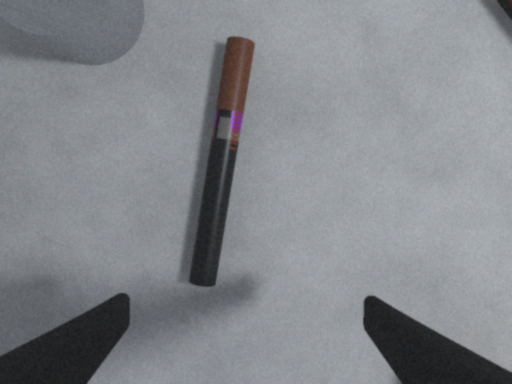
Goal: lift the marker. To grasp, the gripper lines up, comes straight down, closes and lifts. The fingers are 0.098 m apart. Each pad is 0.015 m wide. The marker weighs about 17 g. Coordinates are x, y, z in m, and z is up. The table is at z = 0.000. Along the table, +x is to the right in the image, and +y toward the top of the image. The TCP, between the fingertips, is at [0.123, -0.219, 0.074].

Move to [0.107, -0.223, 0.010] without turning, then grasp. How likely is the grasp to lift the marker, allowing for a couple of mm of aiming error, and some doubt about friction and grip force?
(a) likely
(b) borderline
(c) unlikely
b

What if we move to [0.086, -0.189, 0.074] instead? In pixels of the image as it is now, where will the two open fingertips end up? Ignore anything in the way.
[38, 239] and [275, 242]

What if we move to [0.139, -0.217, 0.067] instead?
[172, 300] and [396, 302]
